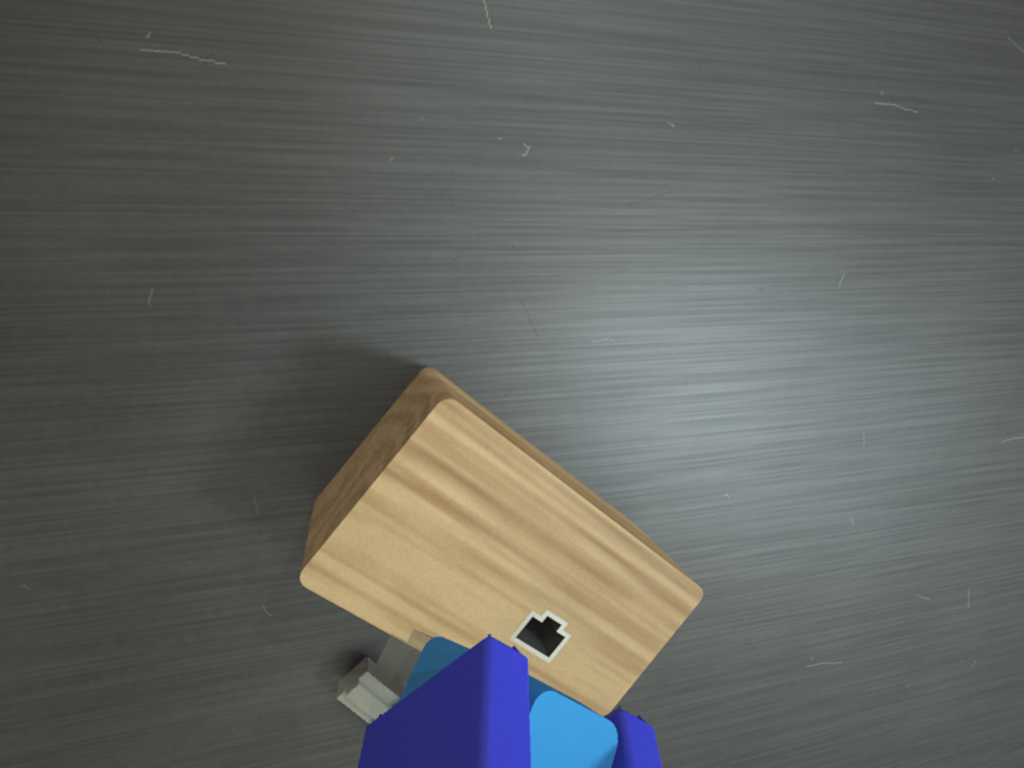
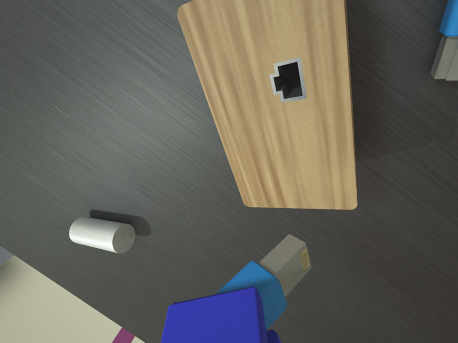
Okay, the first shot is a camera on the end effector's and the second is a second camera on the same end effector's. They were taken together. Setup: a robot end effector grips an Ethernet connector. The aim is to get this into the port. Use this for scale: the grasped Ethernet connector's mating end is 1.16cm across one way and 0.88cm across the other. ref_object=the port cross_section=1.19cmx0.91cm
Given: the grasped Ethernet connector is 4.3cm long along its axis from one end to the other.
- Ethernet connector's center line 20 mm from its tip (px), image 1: (464, 701)
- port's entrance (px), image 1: (540, 637)
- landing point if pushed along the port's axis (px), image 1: (396, 556)
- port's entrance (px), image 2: (290, 81)
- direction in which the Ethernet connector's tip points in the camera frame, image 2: [0.75, -0.51, 0.43]
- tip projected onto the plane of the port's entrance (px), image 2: (313, 182)
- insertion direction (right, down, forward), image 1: [-0.25, -0.20, 0.95]
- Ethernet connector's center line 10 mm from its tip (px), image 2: (280, 271)
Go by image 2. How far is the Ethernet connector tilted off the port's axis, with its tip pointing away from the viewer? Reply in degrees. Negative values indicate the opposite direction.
-12
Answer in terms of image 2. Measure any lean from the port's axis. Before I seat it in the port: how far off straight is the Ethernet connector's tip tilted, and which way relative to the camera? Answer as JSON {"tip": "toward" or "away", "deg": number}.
{"tip": "toward", "deg": 12}
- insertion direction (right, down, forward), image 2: [0.36, -0.56, 0.74]
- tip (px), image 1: (409, 667)
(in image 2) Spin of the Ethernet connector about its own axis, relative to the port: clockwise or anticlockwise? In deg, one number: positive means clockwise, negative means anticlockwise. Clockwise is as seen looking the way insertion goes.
-2
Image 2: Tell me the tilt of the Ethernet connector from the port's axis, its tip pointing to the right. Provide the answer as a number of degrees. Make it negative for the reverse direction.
27
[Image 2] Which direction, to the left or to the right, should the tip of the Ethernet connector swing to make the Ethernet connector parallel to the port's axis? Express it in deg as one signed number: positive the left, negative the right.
27
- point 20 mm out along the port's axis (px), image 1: (568, 695)
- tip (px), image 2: (300, 250)
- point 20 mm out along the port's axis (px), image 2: (278, 101)
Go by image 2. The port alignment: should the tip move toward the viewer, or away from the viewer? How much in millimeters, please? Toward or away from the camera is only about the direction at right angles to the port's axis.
40.7 mm toward
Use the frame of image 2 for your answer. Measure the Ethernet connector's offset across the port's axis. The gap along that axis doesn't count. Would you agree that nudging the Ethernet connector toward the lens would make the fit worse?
No
